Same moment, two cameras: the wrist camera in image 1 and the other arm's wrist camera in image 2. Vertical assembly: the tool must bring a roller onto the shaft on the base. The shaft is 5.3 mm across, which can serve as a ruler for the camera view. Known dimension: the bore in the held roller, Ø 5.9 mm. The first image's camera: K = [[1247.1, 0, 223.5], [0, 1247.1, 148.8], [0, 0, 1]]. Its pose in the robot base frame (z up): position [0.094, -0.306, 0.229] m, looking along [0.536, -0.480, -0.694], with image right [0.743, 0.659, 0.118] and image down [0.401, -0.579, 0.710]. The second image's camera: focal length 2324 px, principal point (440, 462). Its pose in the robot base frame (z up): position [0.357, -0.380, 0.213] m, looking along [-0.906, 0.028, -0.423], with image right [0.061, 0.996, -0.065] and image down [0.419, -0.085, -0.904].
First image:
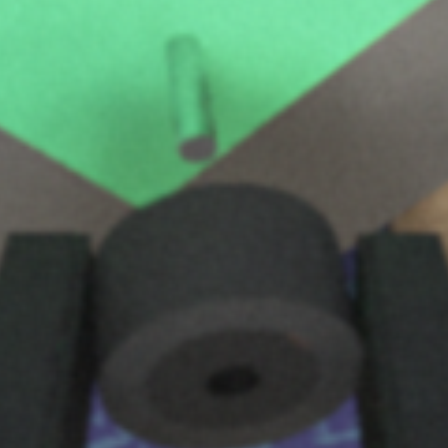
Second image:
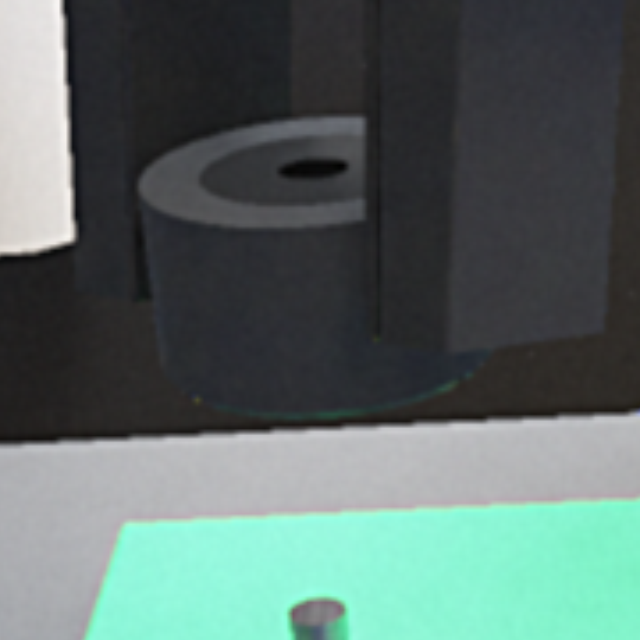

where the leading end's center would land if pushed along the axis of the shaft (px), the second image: (352, 589)
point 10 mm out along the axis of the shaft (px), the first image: (206, 206)
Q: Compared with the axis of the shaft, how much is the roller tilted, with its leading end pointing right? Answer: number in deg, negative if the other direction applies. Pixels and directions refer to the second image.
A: 0
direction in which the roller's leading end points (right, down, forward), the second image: [0.07, 0.90, 0.42]
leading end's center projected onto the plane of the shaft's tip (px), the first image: (195, 124)
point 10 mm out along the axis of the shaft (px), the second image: (306, 507)
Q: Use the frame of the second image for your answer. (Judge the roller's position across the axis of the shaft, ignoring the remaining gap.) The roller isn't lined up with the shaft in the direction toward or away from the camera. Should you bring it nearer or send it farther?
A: Nearer
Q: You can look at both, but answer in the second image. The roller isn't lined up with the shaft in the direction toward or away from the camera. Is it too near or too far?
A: Too far
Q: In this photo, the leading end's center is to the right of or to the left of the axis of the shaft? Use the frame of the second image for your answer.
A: right
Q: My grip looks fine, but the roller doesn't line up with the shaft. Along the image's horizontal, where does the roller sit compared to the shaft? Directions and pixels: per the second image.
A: To the right of it.
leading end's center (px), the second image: (330, 353)
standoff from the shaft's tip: 22.6 mm
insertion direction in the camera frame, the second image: [0.07, 0.90, 0.42]
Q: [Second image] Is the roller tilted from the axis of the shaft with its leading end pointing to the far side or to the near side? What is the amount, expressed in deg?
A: 0 deg
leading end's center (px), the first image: (215, 262)
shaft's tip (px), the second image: (317, 610)
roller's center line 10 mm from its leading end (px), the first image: (225, 333)
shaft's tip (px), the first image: (198, 149)
